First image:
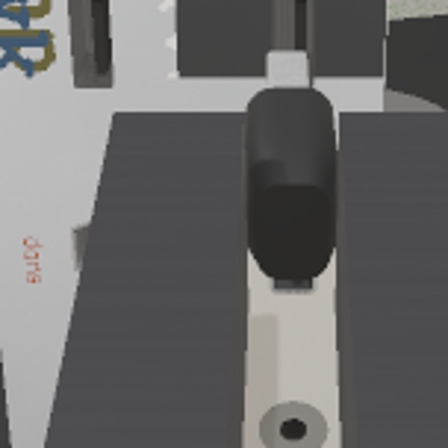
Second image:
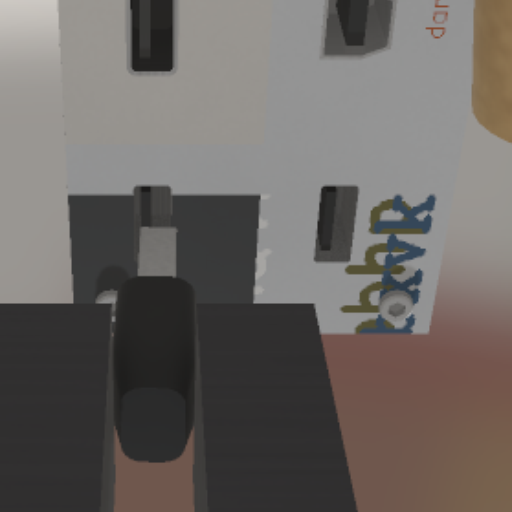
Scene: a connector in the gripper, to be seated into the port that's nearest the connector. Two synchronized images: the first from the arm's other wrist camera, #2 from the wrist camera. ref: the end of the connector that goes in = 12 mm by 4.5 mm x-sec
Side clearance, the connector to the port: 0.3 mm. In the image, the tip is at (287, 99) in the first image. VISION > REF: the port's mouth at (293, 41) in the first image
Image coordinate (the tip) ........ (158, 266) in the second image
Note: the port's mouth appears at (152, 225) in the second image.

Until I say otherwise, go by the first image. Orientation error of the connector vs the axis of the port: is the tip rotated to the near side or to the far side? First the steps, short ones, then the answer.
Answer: Tip at (287, 99)
30 mm back along its center line: (292, 229)
If it were straight, that would be at (286, 222)
The difference has a component of 7.3 px to the far side
At about 9.13 px/mm, that's 7.3 / 9.13 = 0.8 mm
Its back end leans asin(0.8 / 30) = 2° that way, so its tip points to the near side
So: Near side
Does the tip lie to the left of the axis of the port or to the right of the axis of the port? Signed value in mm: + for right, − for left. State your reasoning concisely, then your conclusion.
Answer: Tip at (287, 99), port at (293, 41)
Gap along the axis ≈ 12.7 mm
Pushed straight in, it lands at (287, 58)
Its miss has a component of 6.2 px left
Scale that way ≈ 8.12 px/mm
Offset = 6.2 / 8.12 = 0.8 mm
So: -0.8
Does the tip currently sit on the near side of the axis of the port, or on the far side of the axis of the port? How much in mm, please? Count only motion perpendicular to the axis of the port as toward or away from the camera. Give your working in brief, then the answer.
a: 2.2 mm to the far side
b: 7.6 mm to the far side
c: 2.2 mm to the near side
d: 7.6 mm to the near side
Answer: The first image: tip at (287, 99), port at (293, 41)
The second image: tip at (158, 266), port at (152, 225)
Let g be the gap along the axis, d the offset away from the first image's camera, and s the offset to the right in the first image
s ≈ -0.8 mm
In the first image it looks 6.6 mm out along the axis: 0.36 g + 0.93 d + 0.01 s = 6.6
In the second image it looks 5.2 mm out along the axis: 0.56 g - 0.83 d = 5.2
Solving: g = 12.6 mm, d = 2.2 mm
So: a
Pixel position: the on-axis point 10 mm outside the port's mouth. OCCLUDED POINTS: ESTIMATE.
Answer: (293, 72)
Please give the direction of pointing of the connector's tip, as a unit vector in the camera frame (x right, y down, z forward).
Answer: [-0.02, -0.47, 0.88]
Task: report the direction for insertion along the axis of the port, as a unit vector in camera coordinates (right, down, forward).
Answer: [0.00, -0.44, 0.90]
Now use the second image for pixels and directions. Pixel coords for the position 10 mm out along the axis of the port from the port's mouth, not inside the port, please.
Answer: (152, 268)
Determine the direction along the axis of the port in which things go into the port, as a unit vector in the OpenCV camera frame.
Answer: [0.00, -0.64, 0.76]
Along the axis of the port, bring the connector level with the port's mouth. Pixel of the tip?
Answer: (158, 211)
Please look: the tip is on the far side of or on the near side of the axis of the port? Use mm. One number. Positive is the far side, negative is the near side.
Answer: -2.2
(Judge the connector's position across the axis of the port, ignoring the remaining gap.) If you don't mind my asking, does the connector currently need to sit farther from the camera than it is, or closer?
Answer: farther
